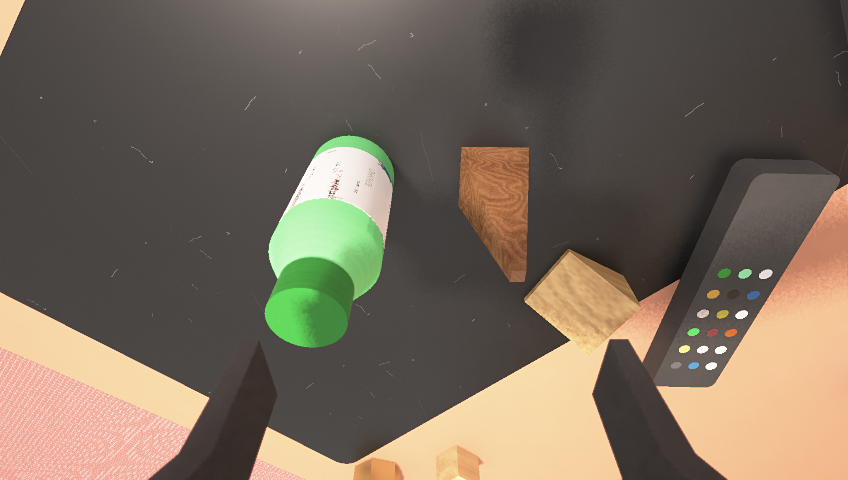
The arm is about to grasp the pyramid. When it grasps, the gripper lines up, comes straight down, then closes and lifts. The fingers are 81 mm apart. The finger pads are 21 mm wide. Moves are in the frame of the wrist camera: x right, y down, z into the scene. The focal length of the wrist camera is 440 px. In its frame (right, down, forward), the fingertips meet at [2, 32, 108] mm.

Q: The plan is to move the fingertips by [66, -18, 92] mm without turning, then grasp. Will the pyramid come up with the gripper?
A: No.
